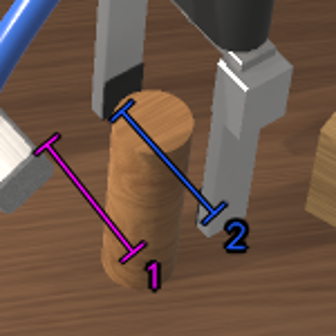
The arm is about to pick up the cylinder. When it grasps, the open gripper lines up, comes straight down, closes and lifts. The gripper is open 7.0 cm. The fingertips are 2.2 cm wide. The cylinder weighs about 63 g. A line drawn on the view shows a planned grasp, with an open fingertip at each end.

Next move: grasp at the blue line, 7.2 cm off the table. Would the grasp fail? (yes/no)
no
